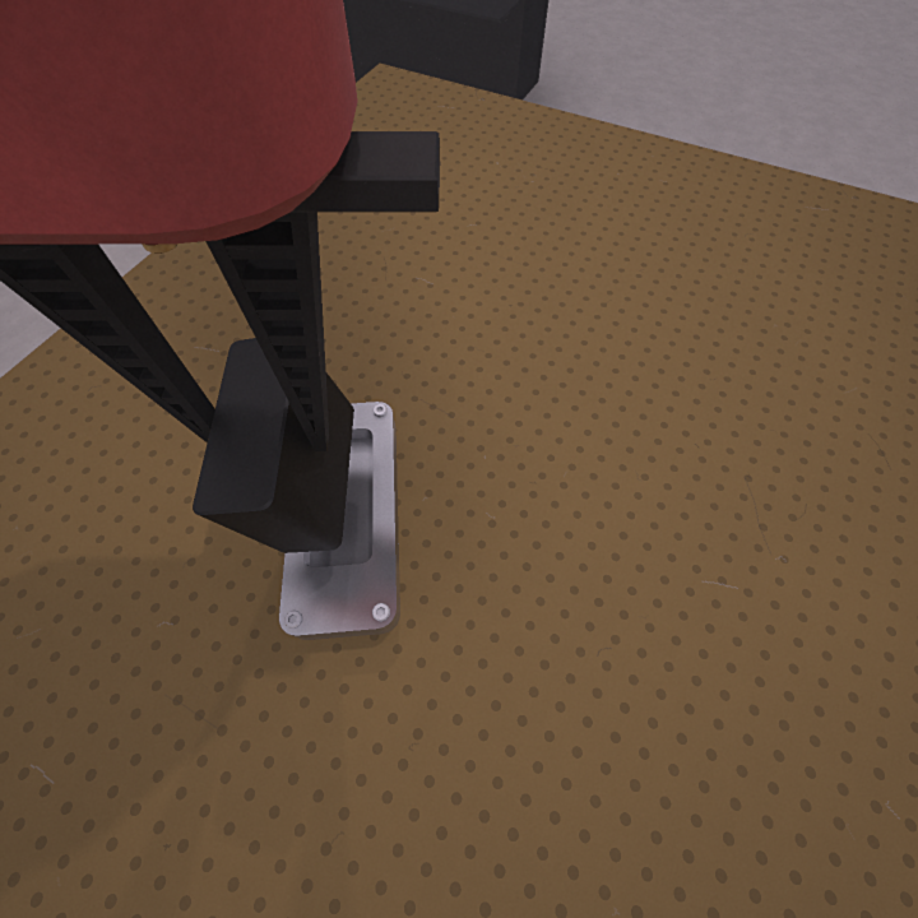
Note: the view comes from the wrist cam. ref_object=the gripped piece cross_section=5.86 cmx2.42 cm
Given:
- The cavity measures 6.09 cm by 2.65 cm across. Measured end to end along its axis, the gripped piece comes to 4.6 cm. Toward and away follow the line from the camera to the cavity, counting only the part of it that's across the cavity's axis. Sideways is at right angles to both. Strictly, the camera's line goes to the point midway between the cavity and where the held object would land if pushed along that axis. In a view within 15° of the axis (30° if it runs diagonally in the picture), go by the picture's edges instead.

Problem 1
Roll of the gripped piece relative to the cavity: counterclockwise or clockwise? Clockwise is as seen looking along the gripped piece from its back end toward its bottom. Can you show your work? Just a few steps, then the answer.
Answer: Across its bottom, its midline runs from (310, 550) to (327, 409)
Matched to the cavity, that would run from (315, 549) to (321, 410)
So it's rolled about 4° clockwise
So: clockwise

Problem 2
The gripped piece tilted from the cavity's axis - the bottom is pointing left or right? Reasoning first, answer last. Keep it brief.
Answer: Bottom at (319, 475)
30 mm back along its center line: (276, 439)
If it were straight, that would be at (294, 433)
The difference has a component of 18.9 px left
At about 3.26 px/mm, that's 18.9 / 3.26 = 5.8 mm
Its back end leans asin(5.8 / 30) = 11° that way, so its bottom points right
So: right

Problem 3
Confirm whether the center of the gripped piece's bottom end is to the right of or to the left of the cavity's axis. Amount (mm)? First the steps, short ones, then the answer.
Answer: Bottom at (319, 475), cavity at (340, 492)
Gap along the axis ≈ 18.4 mm
Pushed straight in, it lands at (330, 494)
Its miss has a component of 9.4 px left
Scale that way ≈ 2.51 px/mm
Offset = 9.4 / 2.51 = 3.7 mm
So: 3.7 mm left

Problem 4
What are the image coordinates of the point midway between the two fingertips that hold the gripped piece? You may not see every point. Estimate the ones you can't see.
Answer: (273, 443)

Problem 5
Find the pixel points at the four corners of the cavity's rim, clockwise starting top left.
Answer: (312, 431), (372, 427), (372, 562), (302, 568)

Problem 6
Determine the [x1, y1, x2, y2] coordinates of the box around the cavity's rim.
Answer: [302, 427, 372, 568]

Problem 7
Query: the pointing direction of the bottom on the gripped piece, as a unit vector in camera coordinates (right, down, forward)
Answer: [0.20, 0.41, 0.89]
